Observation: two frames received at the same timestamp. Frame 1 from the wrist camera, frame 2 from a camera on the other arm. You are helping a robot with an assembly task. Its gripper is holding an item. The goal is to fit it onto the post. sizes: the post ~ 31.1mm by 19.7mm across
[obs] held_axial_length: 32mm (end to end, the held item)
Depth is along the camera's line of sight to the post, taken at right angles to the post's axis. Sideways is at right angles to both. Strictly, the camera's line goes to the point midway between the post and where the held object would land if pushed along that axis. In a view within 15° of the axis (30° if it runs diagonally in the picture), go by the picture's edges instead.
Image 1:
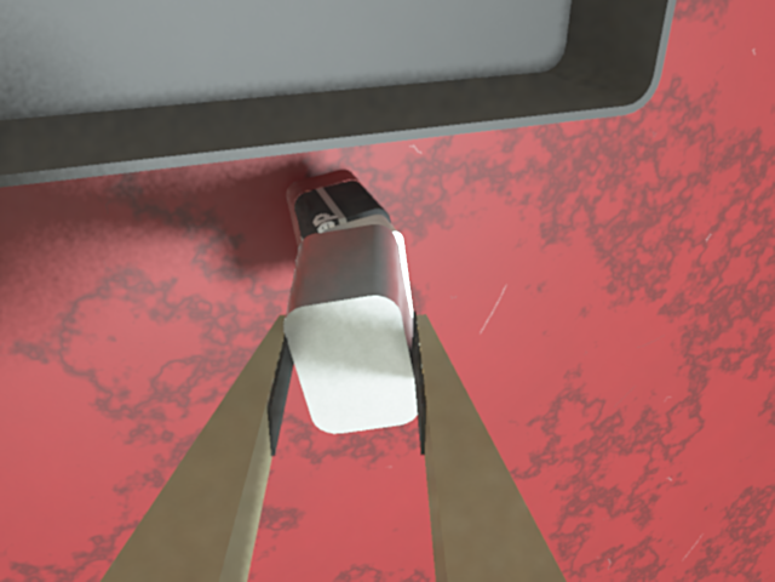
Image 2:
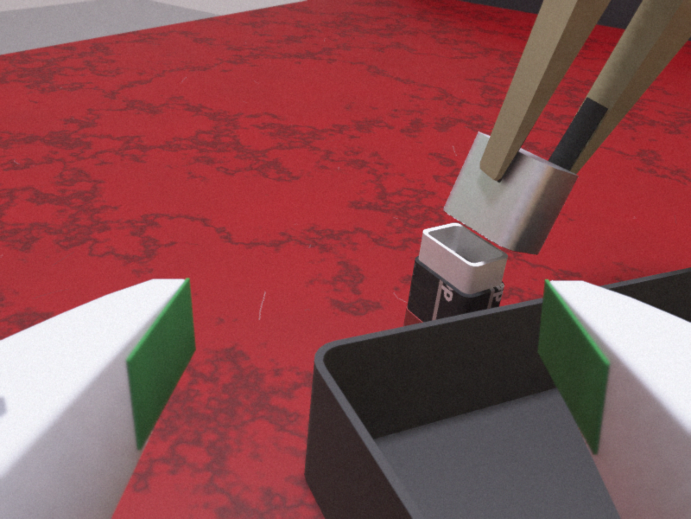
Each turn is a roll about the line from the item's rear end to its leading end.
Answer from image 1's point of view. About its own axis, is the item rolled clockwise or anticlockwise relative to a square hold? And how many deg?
anticlockwise, 10°
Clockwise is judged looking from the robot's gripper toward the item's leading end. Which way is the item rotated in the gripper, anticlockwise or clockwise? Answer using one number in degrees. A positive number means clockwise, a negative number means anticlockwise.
-10
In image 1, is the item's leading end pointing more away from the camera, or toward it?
away
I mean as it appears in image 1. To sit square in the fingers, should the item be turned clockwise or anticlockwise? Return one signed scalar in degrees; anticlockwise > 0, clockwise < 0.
-10
